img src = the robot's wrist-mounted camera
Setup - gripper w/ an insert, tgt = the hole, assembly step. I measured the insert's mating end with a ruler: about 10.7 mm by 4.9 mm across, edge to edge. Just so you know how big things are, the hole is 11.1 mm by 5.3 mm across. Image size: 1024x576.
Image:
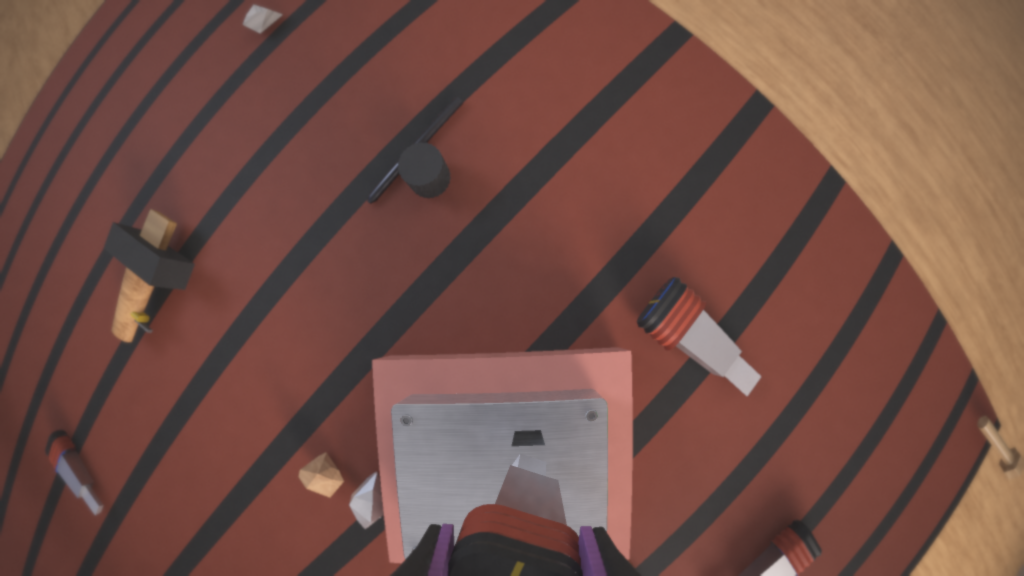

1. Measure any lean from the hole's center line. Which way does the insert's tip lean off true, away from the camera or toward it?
Toward
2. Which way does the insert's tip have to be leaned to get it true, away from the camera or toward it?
Away
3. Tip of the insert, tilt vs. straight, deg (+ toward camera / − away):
7.4°
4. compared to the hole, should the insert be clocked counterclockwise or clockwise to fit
counterclockwise
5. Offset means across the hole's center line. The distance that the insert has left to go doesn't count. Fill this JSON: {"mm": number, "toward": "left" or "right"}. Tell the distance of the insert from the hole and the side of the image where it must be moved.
{"mm": 0.7, "toward": "left"}
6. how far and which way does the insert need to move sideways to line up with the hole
0.7 mm left
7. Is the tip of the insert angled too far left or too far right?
Too far right
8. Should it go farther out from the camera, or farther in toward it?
Farther in toward the camera, 5.1 mm.
